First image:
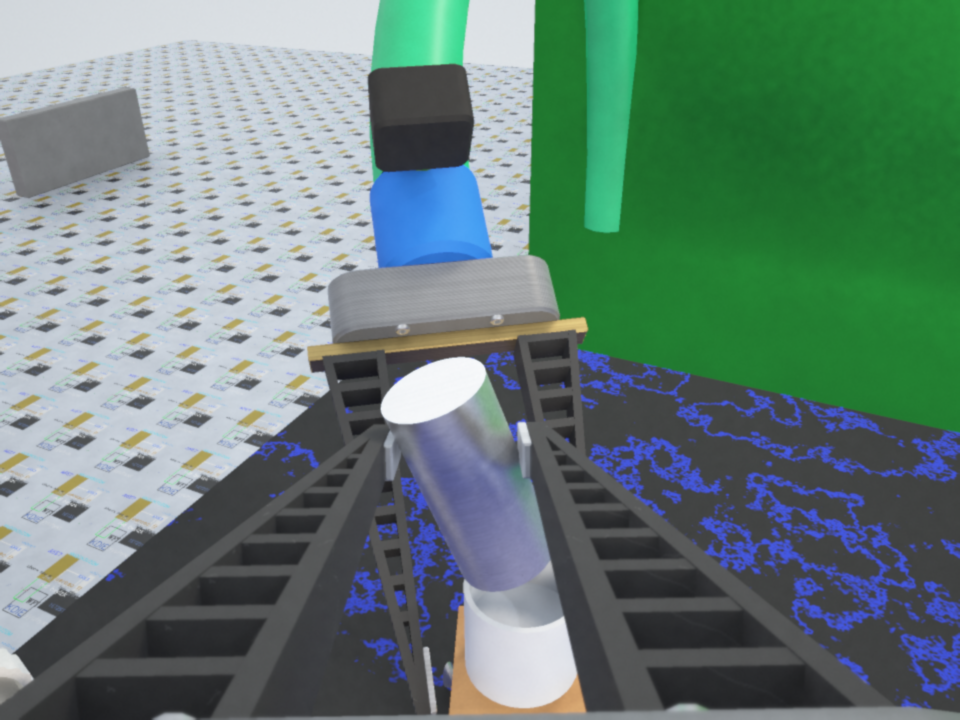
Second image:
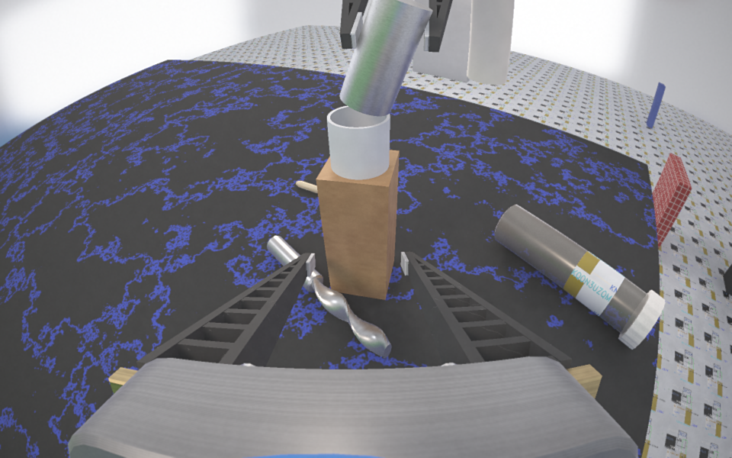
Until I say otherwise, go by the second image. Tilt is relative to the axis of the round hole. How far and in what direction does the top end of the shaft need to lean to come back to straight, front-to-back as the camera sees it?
5° away from the camera
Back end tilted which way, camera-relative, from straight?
Toward the camera.
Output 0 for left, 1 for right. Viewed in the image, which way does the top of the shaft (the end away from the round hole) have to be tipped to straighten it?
0
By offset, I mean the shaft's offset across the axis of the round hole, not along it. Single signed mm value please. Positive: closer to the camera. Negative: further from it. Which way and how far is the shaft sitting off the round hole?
3.2
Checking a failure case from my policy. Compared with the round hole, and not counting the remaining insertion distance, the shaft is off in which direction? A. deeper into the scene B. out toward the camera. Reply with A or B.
B
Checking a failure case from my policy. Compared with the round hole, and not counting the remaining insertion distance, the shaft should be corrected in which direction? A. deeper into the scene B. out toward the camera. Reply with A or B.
A
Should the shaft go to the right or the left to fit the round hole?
It should go to the left.
